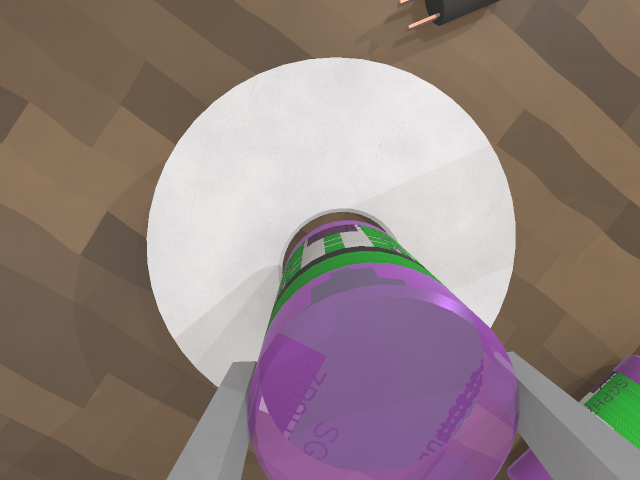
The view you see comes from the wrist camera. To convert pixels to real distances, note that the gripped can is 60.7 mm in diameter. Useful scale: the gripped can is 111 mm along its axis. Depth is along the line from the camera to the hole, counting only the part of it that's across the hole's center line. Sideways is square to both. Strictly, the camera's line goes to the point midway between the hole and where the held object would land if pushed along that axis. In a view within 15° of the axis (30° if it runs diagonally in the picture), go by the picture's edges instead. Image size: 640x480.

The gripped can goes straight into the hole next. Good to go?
Not yet. Tilt the gripped can's tail end 4° right and 3° farther from the camera, pivoting on its leading end. Shift the gripped can 1 mm right and 1 mm closer to the camera. Then guide it straight in.
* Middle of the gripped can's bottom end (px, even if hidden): (346, 282)
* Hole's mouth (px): (341, 271)
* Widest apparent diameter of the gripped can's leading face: 118 px
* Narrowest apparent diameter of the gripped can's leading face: 113 px
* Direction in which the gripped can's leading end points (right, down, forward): [-0.01, -0.17, 0.98]
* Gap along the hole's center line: 17 mm
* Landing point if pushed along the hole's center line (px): (341, 273)
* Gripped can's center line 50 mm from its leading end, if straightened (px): (368, 320)
